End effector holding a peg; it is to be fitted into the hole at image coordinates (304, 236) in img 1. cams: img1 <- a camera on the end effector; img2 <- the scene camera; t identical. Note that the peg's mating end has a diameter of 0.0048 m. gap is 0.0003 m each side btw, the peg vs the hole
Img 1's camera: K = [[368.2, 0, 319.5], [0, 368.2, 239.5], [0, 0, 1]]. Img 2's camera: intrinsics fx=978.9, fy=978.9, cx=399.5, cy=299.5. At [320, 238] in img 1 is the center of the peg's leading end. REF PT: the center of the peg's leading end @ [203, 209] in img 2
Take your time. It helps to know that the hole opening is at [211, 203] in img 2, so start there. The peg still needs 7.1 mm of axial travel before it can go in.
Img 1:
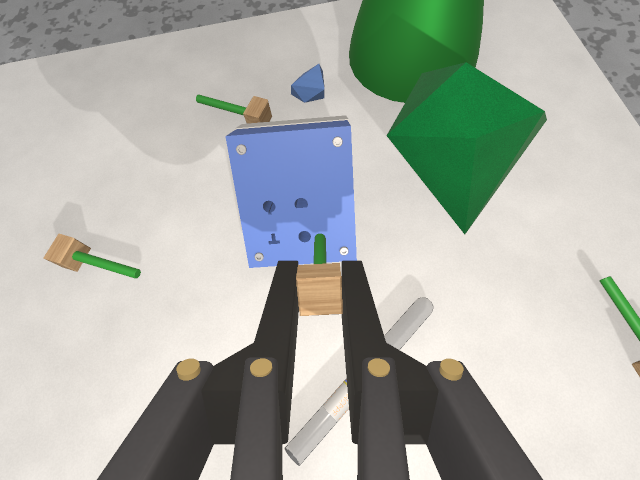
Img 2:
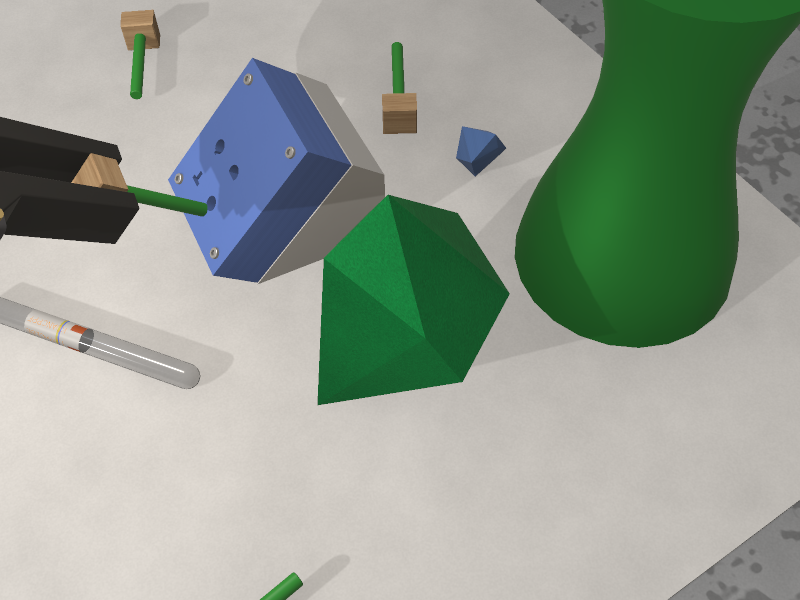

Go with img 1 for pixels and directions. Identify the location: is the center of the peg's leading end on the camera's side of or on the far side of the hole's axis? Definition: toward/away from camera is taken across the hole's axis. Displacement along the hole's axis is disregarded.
Camera's side
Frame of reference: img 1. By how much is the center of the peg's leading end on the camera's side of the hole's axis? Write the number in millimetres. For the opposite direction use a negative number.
3
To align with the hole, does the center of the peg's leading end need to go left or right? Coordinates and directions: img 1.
Left
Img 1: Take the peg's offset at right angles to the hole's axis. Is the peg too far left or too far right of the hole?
right
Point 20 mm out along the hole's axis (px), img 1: [302, 257]
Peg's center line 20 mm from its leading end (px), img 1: [320, 260]
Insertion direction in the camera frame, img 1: [0.00, -0.41, 0.91]
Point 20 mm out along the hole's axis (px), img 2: [162, 192]
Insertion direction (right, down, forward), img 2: [0.67, 0.11, 0.74]
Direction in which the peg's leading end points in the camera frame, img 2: [0.67, 0.11, 0.74]
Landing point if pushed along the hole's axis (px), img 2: [220, 213]
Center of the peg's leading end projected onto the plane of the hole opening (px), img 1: [320, 231]
